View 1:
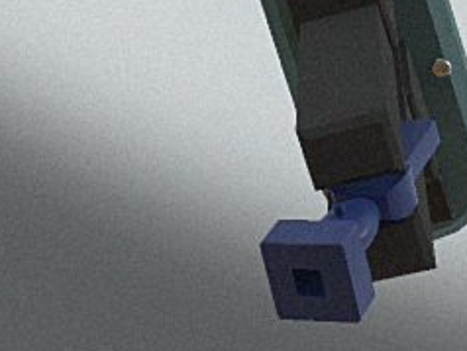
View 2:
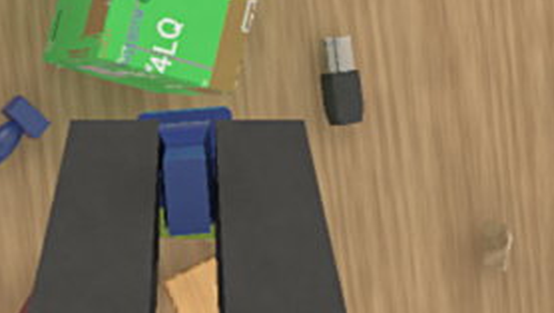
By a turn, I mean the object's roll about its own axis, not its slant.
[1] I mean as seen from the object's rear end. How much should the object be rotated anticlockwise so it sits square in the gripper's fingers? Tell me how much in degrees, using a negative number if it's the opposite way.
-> -4
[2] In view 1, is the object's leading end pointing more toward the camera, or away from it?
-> Toward
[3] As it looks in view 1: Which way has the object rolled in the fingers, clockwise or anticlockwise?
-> Clockwise
